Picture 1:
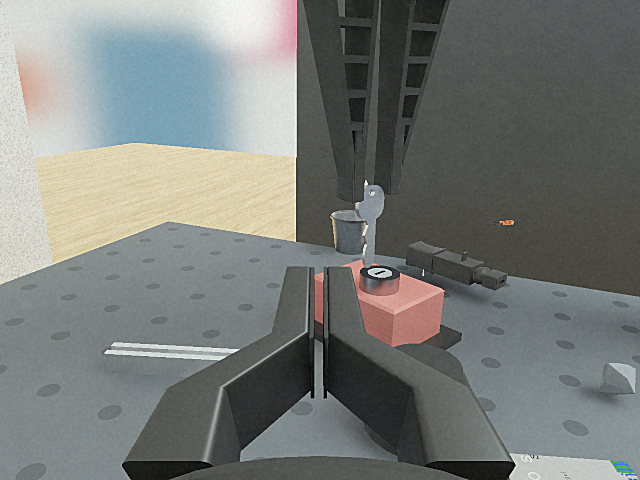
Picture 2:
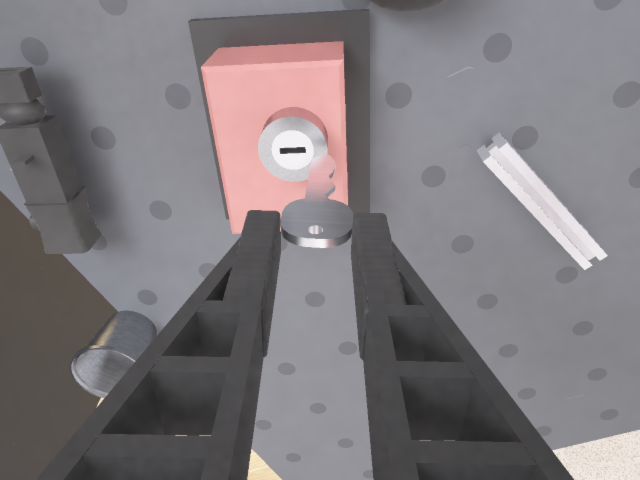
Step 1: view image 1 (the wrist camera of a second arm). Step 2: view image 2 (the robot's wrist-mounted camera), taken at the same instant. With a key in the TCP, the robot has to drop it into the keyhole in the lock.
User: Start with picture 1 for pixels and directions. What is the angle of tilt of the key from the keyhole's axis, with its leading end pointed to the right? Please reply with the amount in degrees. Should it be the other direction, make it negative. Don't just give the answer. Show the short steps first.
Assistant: Leading end at (367, 267)
30 mm back along its center line: (369, 217)
If it were straight, that would be at (370, 218)
The difference has a component of 0.9 px to the left
At about 1.77 px/mm, that's 0.9 / 1.77 = 0.5 mm
Its rear end leans asin(0.5 / 30) = 1° that way, so its leading end points to the right
=> +1
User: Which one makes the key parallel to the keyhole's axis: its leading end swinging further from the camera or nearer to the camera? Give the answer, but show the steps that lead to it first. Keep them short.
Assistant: Leading end at (367, 267)
30 mm back along its center line: (369, 217)
If it were straight, that would be at (370, 218)
The difference has a component of 0.8 px further from the camera
At about 0.48 px/mm, that's 0.8 / 0.48 = 1.7 mm
Its rear end leans asin(1.7 / 30) = 3° that way, so its leading end points nearer to the camera
=> Further
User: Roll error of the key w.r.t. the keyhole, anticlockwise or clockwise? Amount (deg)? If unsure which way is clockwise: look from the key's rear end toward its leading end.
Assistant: Clockwise, 5°
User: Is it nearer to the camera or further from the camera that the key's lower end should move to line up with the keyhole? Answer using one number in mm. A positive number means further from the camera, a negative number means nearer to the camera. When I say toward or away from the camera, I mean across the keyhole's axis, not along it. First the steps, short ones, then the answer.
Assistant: Picture 1: leading end at (367, 267), keyhole at (379, 272)
Picture 2: leading end at (325, 157), keyhole at (292, 150)
Let g be the gap along the axis, d the offset away from picture 1's camera, and s the offset to the right in picture 1
s ≈ -7.7 mm
In picture 1 it looks 2.6 mm out along the axis: 0.93 g + 0.38 d + 0.01 s = 2.6
In picture 2 it looks -0.1 mm out along the axis: 0.4 g + 0.76 d - 0.51 s = -0.1
Solving: g = 6.4 mm, d = -8.7 mm
=> +8.7
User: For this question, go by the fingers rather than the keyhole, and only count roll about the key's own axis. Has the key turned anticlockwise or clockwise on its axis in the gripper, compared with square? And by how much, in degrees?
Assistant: 0°
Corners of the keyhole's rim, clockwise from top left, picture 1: (373, 274), (383, 270), (386, 271), (376, 275)
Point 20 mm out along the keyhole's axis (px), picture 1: (382, 241)
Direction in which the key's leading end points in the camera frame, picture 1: [-0.01, 0.96, 0.28]
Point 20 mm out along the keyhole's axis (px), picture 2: (287, 175)
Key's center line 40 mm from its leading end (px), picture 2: (316, 224)
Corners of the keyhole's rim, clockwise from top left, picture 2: (279, 147), (305, 146), (306, 152), (279, 154)
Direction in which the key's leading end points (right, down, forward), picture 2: [0.07, -0.60, 0.80]
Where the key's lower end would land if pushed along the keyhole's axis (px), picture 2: (325, 149)
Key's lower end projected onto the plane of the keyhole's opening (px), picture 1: (366, 277)
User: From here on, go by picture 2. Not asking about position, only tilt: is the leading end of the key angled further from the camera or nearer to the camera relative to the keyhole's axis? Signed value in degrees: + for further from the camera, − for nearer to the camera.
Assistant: -3
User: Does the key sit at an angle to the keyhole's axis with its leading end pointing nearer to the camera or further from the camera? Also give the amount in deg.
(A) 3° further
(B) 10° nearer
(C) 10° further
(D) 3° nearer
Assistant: D
